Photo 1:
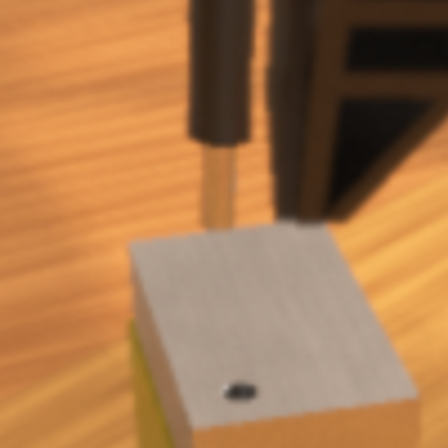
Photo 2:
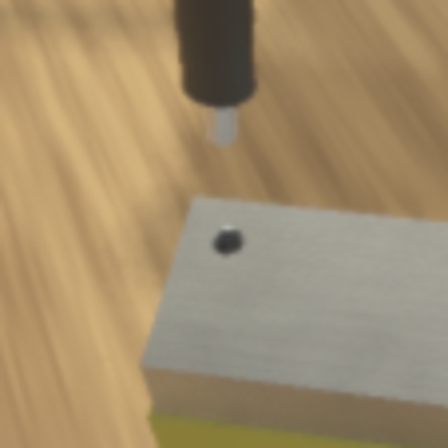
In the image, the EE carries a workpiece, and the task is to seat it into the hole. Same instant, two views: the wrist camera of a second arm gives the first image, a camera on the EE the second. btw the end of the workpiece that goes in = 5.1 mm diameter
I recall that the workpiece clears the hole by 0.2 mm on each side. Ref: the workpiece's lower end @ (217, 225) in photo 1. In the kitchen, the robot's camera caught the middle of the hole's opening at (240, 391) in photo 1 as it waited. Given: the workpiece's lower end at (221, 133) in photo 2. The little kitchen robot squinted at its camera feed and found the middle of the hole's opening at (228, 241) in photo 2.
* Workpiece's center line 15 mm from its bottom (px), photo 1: (219, 121)
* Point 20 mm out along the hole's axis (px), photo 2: (213, 167)
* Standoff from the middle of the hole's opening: 27 mm
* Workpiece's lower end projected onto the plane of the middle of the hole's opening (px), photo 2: (241, 233)
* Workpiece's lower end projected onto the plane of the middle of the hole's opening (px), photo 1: (225, 387)
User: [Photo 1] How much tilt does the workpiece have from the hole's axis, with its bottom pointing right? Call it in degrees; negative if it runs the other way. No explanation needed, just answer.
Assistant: -4
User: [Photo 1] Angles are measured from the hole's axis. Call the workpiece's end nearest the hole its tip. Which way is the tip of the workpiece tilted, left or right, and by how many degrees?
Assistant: Left, 4 degrees
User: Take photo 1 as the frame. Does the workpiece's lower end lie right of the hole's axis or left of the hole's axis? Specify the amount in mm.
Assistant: Left, 2 mm
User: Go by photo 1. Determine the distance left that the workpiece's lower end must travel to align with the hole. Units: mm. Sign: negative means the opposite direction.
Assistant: -2
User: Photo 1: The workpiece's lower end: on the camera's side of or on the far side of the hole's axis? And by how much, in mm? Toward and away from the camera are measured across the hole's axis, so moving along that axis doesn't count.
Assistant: Far side, 1 mm
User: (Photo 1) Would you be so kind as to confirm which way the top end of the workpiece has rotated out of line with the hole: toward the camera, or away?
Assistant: Away
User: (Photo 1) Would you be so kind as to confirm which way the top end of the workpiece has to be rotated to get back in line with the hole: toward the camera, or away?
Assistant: Toward
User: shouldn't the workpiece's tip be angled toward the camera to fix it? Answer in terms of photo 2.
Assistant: yes
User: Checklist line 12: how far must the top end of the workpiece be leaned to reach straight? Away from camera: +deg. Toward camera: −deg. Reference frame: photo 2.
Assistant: 7°
